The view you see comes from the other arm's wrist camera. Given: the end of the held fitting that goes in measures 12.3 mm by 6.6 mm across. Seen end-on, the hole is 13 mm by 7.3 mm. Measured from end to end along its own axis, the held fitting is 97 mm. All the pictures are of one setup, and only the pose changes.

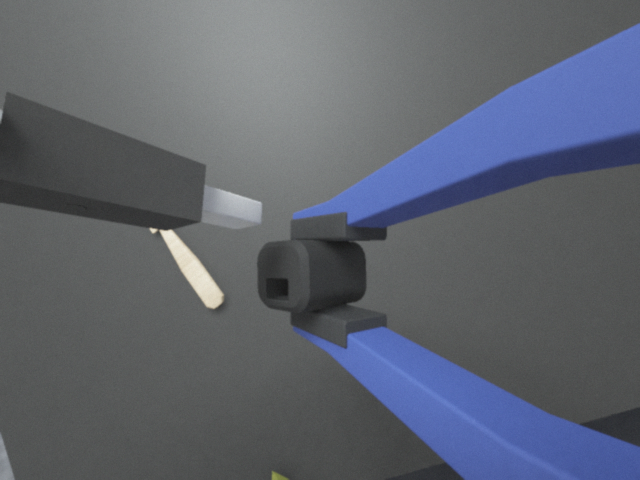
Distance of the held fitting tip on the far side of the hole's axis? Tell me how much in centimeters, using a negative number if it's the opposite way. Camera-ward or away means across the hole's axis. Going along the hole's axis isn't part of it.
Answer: -0.39

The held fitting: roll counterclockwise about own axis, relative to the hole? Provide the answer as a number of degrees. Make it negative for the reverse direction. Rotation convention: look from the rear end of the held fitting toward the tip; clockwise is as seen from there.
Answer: 3

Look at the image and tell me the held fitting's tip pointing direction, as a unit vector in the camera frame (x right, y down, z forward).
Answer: [0.64, 0.14, 0.76]

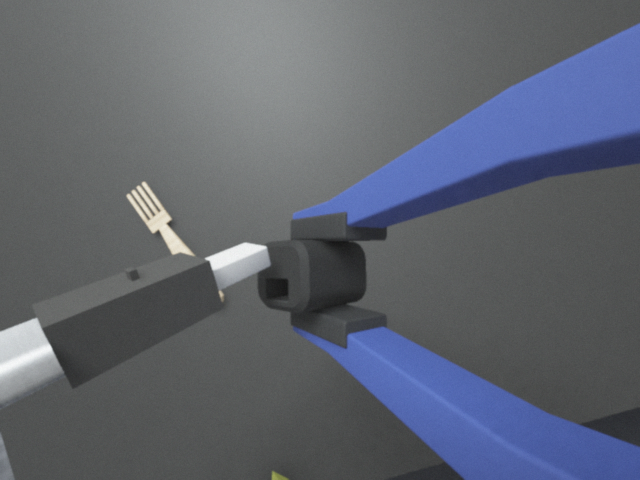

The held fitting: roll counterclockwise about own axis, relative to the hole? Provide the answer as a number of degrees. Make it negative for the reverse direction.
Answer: -9

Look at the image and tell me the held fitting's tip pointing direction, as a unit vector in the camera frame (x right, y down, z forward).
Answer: [0.66, -0.33, 0.67]

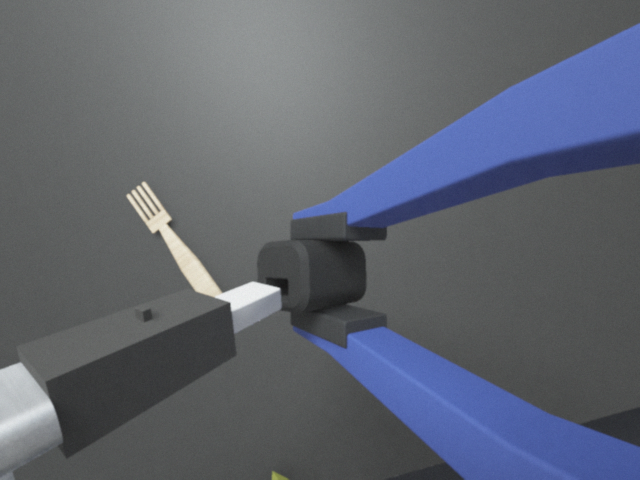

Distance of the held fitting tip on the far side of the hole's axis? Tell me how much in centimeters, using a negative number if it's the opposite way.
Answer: -0.56

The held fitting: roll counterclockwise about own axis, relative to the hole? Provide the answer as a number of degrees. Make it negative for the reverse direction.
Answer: -9

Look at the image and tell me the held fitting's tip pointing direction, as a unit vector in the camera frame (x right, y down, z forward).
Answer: [0.58, -0.20, 0.79]

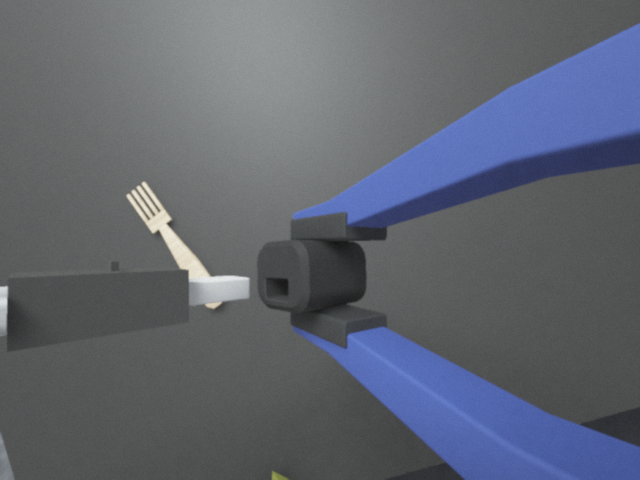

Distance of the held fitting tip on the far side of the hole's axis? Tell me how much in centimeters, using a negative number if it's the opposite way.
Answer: 0.63

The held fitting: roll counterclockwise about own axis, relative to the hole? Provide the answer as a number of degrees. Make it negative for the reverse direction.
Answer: -2

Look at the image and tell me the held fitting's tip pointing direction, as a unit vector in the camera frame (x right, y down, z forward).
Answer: [0.72, 0.01, 0.69]

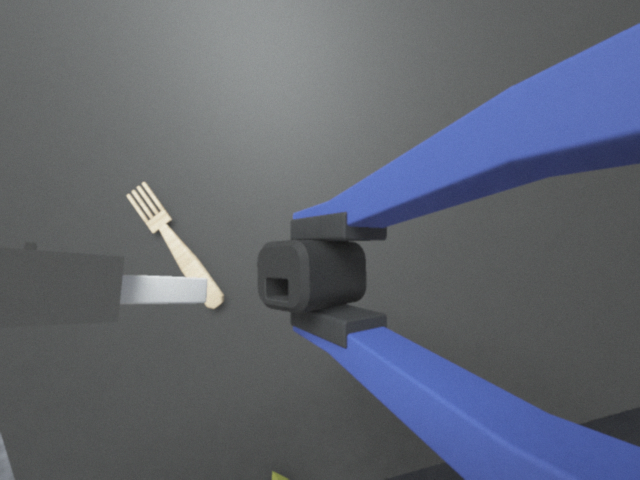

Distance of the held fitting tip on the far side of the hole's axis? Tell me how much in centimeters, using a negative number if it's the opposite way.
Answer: 0.02

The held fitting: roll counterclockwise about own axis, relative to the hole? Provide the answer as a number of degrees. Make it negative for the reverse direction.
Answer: 6

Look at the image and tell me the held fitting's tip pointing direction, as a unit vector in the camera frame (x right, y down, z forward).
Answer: [0.74, 0.11, 0.66]

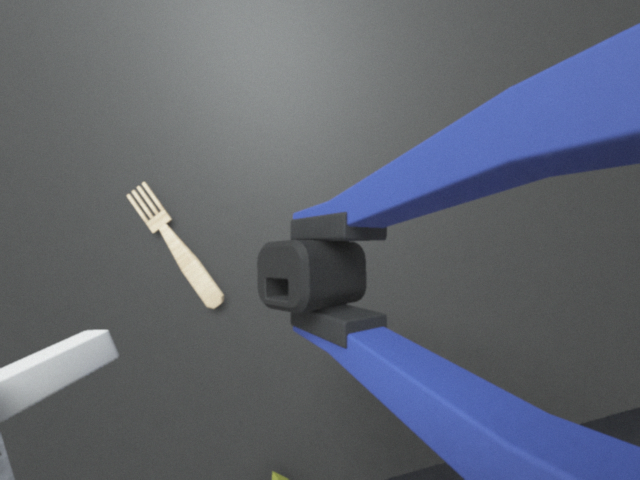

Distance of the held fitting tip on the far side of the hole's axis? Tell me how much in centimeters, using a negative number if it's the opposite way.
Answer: -0.13

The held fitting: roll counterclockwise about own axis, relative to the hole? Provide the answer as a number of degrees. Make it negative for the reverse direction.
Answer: 6

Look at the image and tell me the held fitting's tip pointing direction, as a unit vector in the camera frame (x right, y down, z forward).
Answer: [0.52, -0.28, 0.81]

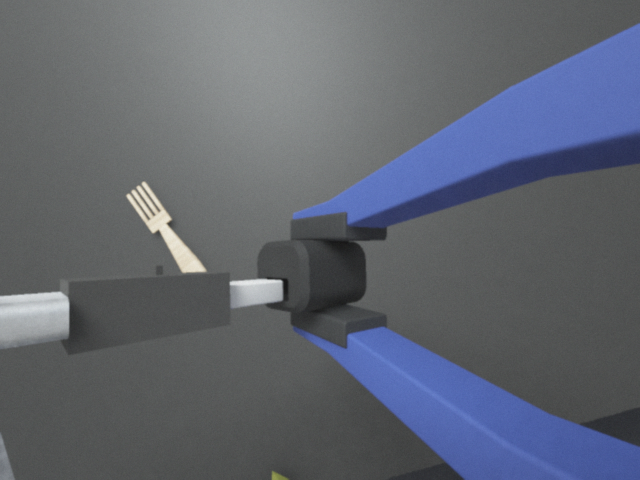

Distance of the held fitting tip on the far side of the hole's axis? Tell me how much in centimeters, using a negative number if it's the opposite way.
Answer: 0.00

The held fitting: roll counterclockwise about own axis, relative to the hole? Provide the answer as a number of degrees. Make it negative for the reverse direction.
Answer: 0

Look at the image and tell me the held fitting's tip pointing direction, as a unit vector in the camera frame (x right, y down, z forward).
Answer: [0.72, 0.01, 0.70]

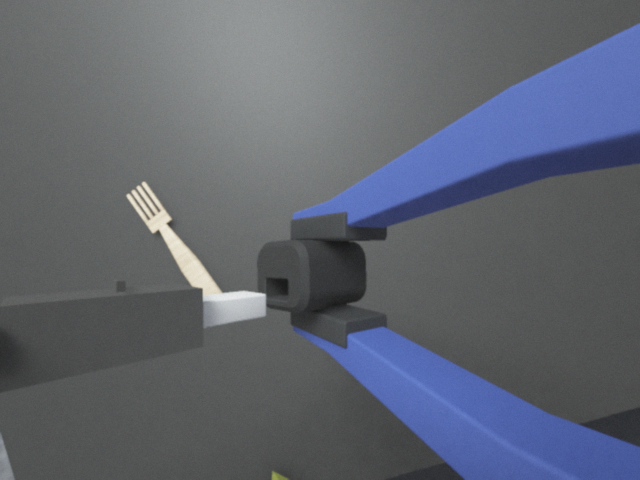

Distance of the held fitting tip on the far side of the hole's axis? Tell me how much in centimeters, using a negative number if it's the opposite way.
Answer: -0.32

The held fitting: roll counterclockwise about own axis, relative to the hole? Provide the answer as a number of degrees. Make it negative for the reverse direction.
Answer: -1

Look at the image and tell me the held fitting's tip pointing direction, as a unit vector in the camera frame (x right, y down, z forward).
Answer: [0.72, 0.01, 0.70]
